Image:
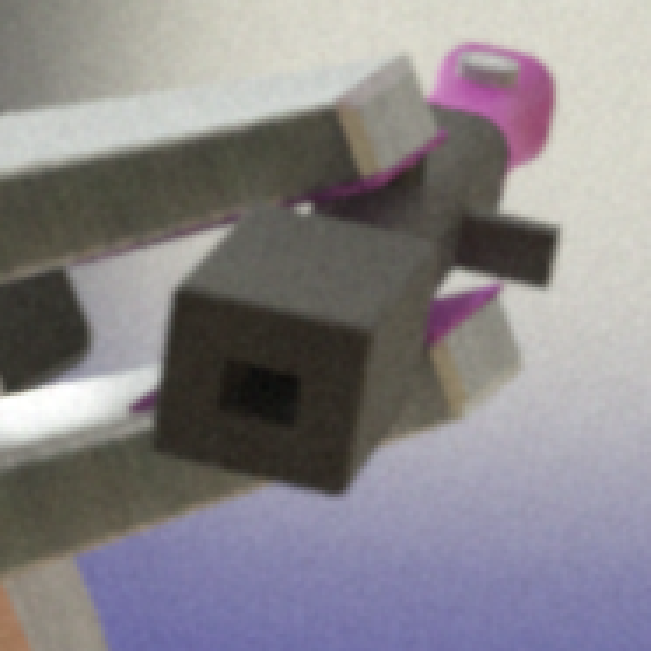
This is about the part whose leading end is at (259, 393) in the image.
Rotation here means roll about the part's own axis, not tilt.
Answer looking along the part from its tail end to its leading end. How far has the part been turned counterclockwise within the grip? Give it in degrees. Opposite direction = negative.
31
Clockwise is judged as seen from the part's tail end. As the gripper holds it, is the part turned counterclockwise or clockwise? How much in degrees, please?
counterclockwise, 31 degrees
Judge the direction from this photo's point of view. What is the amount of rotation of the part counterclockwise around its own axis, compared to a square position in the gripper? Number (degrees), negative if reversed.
-31
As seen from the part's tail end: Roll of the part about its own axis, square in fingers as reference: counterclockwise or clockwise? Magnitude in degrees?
counterclockwise, 31 degrees
